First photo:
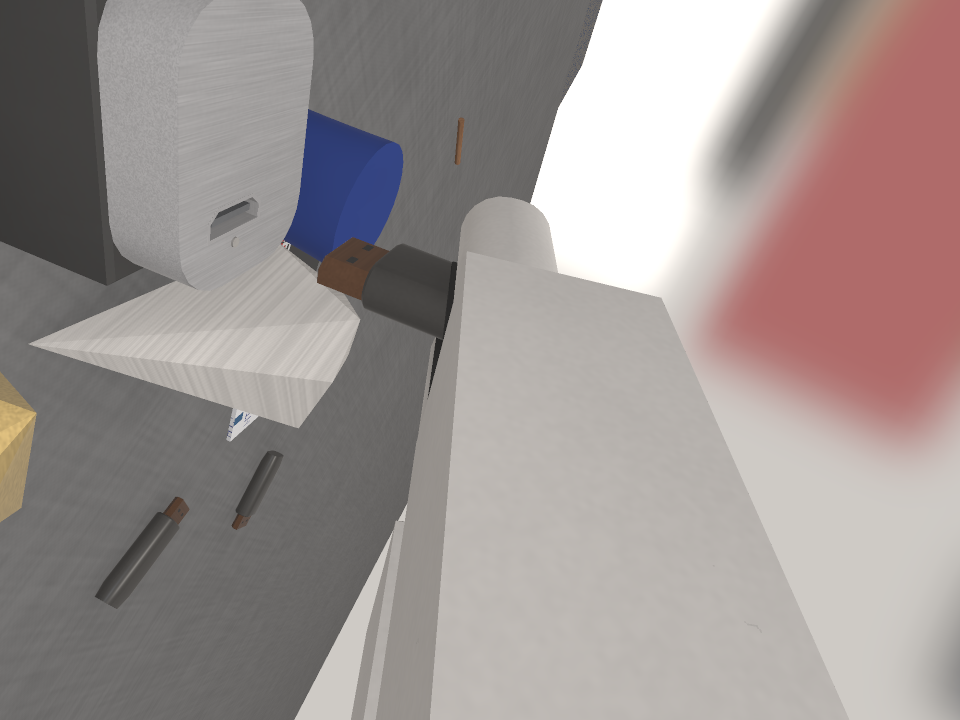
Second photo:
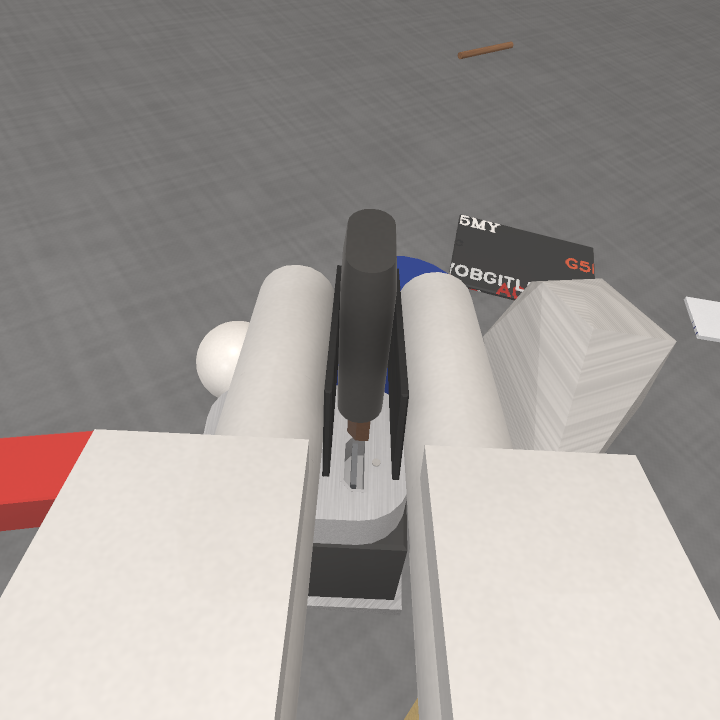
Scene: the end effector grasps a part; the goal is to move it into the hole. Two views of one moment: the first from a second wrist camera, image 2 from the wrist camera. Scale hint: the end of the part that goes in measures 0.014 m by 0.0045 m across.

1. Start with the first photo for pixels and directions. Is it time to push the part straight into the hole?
Yes. It's lined up and straight, so slide it straight in.
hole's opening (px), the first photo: [235, 216]
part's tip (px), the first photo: [337, 256]
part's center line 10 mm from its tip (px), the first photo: [387, 276]
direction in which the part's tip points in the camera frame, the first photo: [-0.92, -0.37, 0.12]
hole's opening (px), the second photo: [354, 461]
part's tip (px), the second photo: [358, 413]
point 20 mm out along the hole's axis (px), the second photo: [358, 415]
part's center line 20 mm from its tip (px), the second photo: [363, 353]
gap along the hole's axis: 20.8 mm
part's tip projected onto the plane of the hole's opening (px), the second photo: [354, 462]
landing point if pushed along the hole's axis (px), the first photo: [235, 216]
